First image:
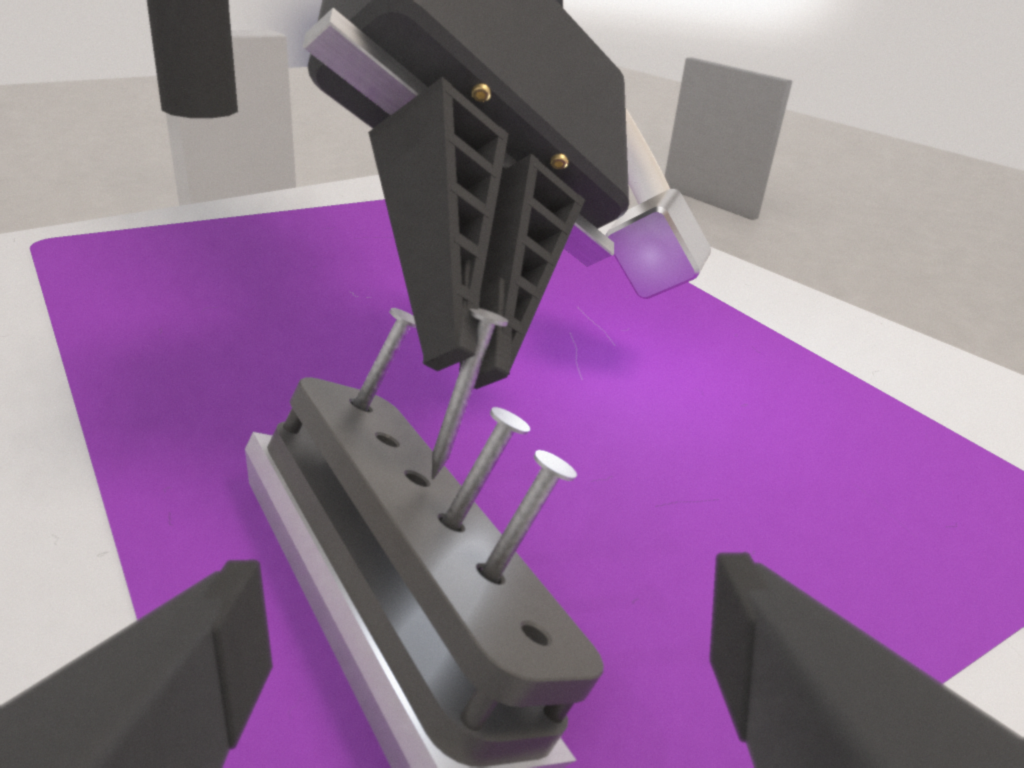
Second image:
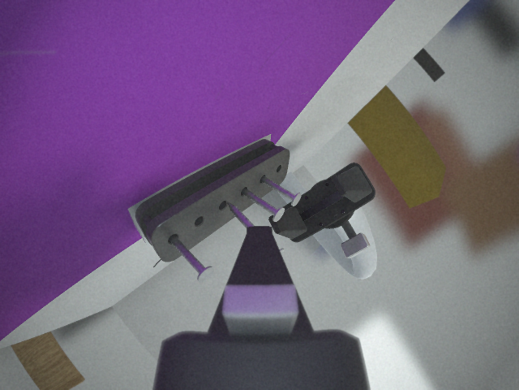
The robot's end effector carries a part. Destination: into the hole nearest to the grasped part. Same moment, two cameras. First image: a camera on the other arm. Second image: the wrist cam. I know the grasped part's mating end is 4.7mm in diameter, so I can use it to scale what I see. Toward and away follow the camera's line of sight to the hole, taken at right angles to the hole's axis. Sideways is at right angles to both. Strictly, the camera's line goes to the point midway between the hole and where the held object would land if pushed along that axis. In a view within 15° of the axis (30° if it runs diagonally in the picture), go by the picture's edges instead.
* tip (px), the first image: [432, 478]
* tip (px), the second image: [227, 202]
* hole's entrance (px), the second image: [223, 205]
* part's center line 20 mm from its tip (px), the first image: [456, 410]
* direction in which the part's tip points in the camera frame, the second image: [-0.65, -0.62, 0.43]
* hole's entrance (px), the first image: [417, 478]

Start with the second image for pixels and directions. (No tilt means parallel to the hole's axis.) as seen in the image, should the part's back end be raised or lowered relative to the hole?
it should be raised.

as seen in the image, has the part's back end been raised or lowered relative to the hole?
it's been lowered.
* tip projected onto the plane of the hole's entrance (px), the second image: [225, 200]
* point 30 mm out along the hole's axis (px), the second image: [257, 232]
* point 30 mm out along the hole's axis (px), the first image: [470, 382]
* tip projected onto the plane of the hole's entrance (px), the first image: [429, 484]
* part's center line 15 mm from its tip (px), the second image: [242, 218]
